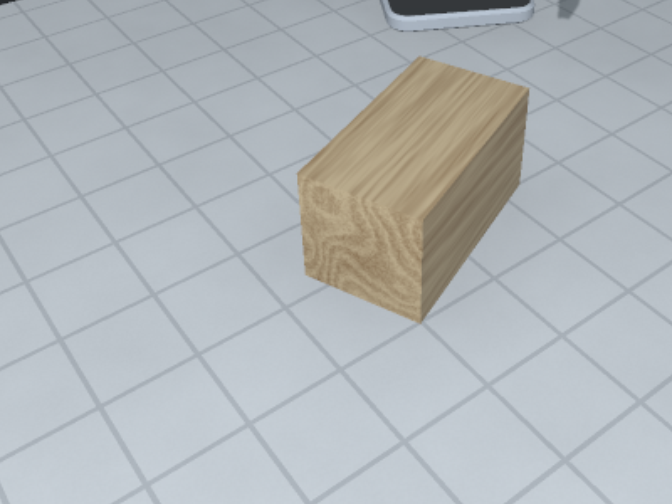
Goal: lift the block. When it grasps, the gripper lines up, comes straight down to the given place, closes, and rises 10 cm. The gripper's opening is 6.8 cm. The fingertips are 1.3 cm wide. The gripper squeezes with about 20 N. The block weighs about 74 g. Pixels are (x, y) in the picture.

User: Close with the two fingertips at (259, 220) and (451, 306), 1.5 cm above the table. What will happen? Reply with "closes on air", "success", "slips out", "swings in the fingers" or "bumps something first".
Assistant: success
